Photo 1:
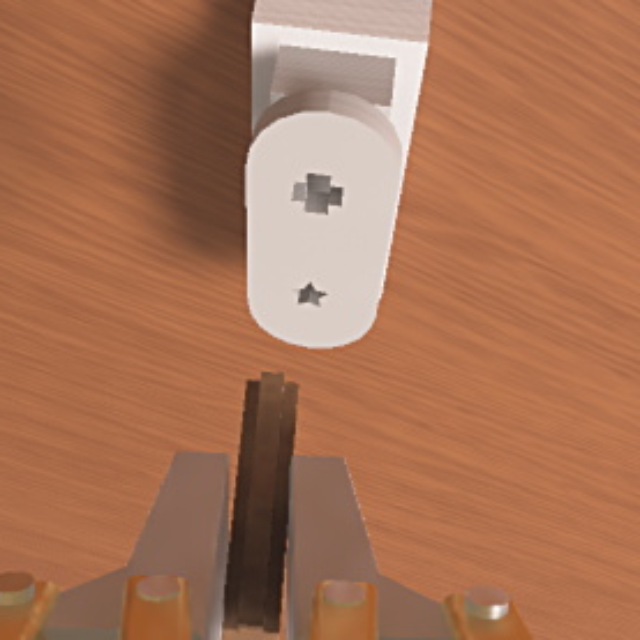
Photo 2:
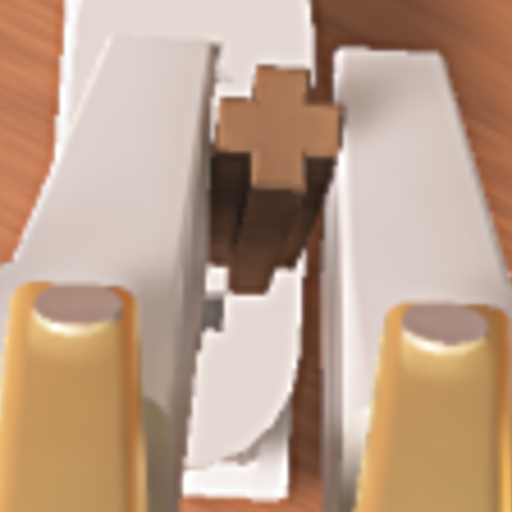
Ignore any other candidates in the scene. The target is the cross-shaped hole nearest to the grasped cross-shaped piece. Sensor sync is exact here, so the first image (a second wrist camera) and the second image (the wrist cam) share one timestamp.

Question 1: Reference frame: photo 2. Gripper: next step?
Tilt the grasped cross-shaped piece's rear end 3° right, pivoting on its tip. Shift the grasped cross-shaped piece 2.5 mm left and 0.7 mm up in the image. Then push it straight in.
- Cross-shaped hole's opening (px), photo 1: [317, 194]
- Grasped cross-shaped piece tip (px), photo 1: [272, 386]
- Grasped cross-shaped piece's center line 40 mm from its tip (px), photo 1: [251, 616]
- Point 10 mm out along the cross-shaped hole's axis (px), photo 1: [311, 235]
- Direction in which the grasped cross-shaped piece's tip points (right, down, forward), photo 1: [0.07, -0.91, 0.41]
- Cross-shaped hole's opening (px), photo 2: [186, 308]
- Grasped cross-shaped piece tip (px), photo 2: [248, 248]
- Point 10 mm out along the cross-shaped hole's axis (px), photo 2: [192, 295]
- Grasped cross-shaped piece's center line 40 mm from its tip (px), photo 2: [278, 137]
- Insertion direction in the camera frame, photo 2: [-0.16, 0.19, 0.97]
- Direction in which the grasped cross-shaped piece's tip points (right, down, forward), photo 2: [-0.11, 0.21, 0.97]
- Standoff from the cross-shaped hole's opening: 43.6 mm
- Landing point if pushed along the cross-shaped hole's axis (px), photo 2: [208, 315]
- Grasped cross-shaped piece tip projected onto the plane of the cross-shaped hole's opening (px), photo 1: [303, 190]
